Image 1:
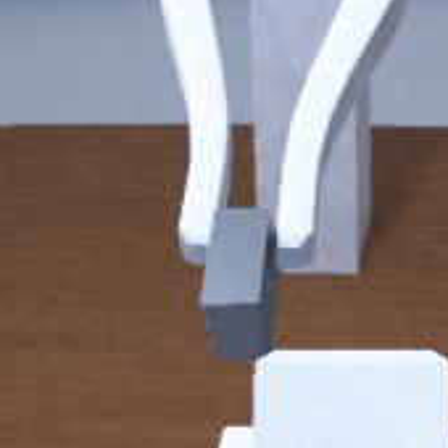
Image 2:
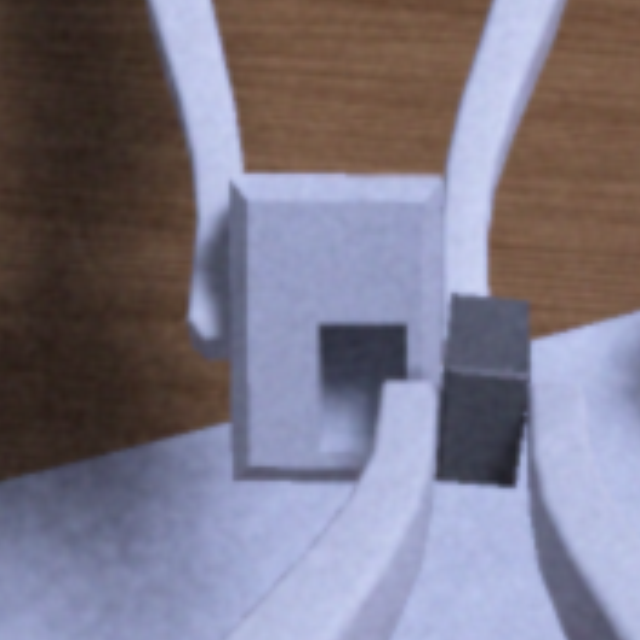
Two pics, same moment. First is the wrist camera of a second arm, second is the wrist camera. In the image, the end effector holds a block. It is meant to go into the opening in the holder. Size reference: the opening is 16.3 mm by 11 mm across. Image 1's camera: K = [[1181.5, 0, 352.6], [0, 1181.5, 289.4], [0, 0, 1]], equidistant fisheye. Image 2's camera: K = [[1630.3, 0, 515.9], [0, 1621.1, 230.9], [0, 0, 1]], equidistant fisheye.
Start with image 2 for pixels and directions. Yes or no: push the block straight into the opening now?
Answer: No. Tilt the block's back end 2.8° to the right and 16.5° toward the top of the picture, pivoting on its leading end. Turn it 5.0° anticlockwise, as seen from its back end. Move the block 14.5 mm to the left and 6.1 mm toward the bottom of the picture. Then guide it straight in.
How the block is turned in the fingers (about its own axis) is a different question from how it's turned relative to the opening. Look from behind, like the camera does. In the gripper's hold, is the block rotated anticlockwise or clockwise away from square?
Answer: It's rotated clockwise by 5.1 degrees.
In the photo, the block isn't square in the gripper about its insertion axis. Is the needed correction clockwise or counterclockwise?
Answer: Counterclockwise
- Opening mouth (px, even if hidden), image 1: [330, 397]
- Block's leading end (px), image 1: [236, 334]
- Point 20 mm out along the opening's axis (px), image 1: [331, 278]
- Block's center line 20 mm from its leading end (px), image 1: [249, 235]
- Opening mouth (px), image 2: [362, 388]
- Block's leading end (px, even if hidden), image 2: [483, 349]
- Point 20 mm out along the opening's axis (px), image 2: [357, 421]
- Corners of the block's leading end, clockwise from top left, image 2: [455, 295], [523, 302], [510, 402], [444, 395]
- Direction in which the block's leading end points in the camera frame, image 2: [-0.01, -0.37, 0.93]
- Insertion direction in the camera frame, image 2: [-0.06, -0.09, 0.99]
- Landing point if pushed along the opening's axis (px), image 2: [480, 339]
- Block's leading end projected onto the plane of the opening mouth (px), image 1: [234, 386]
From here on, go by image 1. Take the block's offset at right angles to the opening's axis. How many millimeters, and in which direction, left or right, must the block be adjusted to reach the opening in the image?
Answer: 14.8 mm, right
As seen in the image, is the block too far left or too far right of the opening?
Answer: Too far left
